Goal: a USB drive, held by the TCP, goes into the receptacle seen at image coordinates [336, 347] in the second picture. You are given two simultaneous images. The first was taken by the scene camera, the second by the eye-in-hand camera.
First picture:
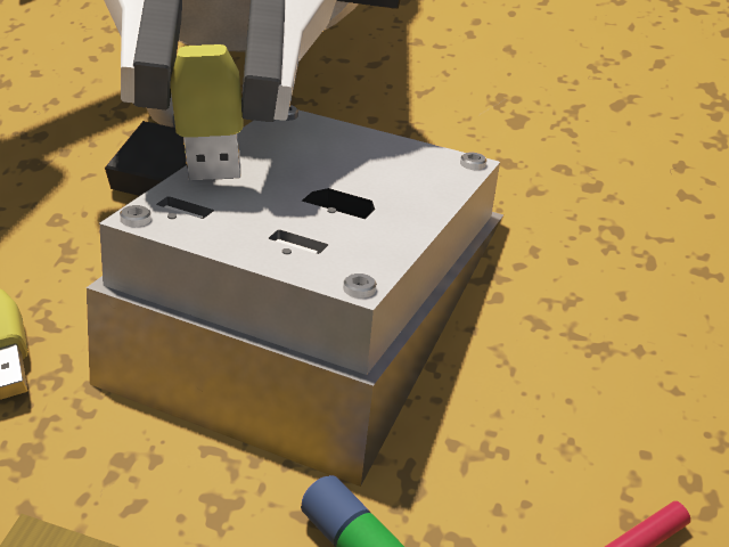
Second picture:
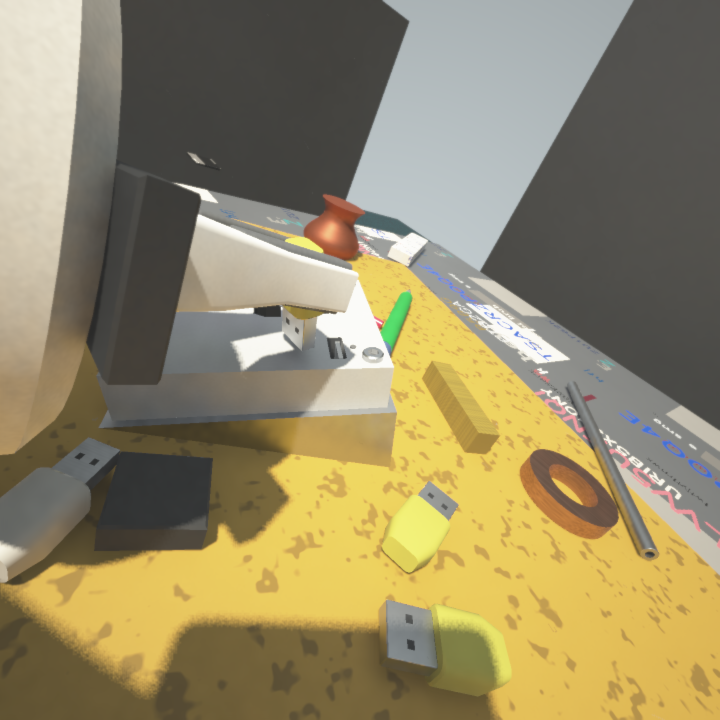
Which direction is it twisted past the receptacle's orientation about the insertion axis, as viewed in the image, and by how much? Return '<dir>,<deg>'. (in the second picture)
counterclockwise,29
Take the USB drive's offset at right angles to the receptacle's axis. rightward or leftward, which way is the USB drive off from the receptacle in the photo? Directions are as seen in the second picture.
leftward
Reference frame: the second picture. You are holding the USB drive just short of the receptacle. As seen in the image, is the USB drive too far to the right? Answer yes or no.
No
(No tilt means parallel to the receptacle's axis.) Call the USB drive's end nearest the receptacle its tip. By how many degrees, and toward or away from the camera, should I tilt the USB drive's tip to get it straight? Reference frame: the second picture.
5 degrees, toward the camera.
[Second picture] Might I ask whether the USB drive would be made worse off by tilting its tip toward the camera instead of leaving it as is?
No
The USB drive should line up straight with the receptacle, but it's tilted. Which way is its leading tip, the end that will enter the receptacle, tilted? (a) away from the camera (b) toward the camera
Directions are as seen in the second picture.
a
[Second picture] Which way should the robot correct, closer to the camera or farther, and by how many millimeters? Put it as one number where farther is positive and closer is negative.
+0.7 mm
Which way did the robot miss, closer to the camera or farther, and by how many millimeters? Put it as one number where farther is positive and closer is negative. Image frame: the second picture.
-0.7 mm
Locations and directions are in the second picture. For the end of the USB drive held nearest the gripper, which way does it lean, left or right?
right
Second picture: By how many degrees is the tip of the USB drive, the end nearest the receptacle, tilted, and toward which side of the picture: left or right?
3° to the left
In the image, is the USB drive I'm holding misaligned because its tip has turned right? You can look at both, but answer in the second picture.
No
